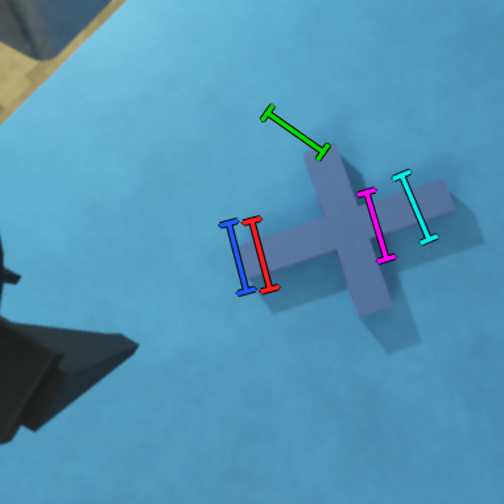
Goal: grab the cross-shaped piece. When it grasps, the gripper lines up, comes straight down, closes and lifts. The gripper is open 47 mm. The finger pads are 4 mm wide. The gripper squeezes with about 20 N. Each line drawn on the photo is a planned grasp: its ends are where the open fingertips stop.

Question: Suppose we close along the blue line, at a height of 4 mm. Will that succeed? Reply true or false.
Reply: false
